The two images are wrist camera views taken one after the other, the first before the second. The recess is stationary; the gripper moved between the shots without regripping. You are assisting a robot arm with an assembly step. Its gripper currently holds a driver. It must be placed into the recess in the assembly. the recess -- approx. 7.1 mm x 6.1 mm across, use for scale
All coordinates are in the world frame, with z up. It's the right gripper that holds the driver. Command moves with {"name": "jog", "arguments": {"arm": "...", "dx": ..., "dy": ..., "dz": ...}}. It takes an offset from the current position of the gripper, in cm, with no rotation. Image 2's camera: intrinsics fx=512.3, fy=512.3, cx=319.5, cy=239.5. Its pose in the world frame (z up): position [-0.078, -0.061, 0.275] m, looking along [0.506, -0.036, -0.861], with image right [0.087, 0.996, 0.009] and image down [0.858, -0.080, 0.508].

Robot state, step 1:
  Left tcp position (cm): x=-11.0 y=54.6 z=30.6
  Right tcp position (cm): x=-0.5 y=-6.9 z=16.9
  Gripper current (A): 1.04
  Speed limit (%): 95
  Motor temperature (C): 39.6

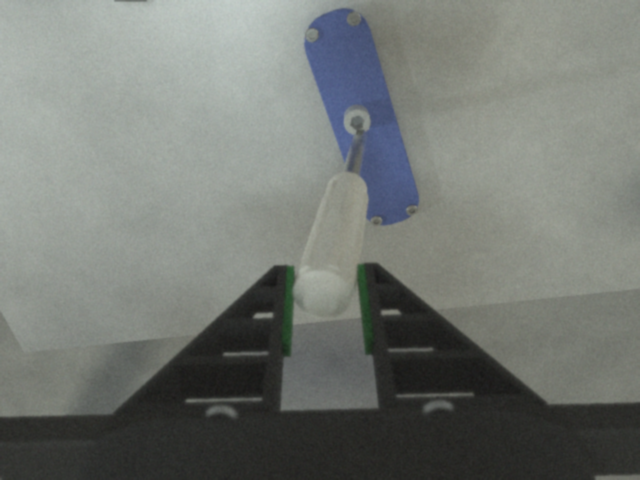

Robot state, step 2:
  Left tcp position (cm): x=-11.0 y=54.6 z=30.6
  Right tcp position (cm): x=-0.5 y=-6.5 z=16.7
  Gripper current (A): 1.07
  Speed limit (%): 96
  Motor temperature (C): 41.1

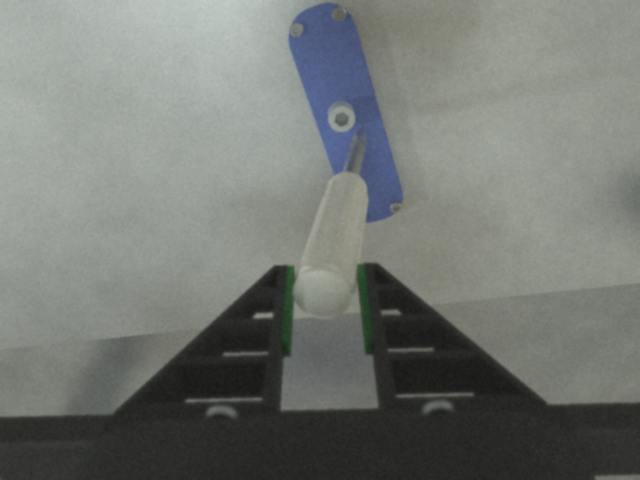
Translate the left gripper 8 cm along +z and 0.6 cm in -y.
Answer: {"name": "jog", "arguments": {"arm": "left", "dx": 0.0, "dy": -0.6, "dz": 8.0}}
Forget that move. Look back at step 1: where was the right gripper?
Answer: x=-0.5 y=-6.9 z=16.9
